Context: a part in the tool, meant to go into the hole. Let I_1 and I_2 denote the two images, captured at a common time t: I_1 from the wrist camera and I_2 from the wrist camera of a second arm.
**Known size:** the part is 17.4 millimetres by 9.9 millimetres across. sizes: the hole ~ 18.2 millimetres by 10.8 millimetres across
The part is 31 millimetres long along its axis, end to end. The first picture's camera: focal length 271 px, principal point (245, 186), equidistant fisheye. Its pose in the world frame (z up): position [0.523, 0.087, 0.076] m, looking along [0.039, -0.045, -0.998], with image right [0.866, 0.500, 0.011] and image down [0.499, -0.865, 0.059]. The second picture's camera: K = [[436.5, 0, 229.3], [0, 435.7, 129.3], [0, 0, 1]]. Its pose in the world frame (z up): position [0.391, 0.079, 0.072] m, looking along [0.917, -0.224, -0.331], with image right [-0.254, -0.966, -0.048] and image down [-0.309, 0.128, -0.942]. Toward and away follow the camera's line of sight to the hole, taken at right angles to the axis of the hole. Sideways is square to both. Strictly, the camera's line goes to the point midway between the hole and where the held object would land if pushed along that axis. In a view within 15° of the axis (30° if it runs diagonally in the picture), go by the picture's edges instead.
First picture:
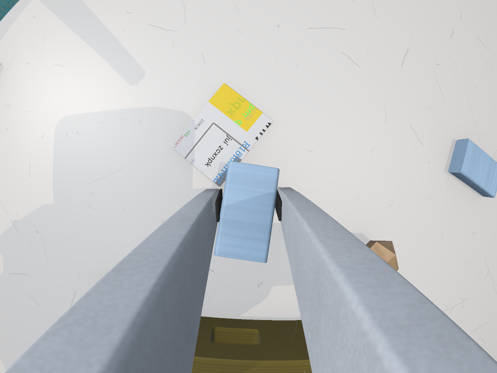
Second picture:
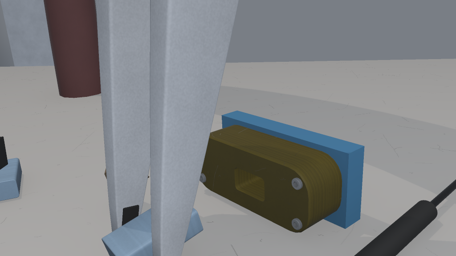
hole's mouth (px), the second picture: (249, 184)
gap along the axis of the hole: 31.6 mm
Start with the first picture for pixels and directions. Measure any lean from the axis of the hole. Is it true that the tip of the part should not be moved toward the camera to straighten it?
Yes
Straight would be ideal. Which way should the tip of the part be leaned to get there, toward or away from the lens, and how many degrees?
Away from the lens, 14°
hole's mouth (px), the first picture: (235, 335)
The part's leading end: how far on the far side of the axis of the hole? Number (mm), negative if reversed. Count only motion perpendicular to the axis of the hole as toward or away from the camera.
0.1
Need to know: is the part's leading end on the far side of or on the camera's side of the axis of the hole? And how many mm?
far side, 0.1 mm
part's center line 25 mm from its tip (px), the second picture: (130, 248)
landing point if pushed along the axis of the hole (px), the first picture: (235, 335)
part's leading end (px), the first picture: (240, 258)
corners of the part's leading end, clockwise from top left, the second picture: (173, 192), (197, 210), (204, 231), (180, 212)
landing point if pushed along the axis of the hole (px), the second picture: (248, 184)
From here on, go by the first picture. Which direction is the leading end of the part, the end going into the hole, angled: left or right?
left
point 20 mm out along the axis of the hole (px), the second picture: (212, 200)
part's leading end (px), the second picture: (188, 211)
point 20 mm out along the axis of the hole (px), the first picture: (237, 289)
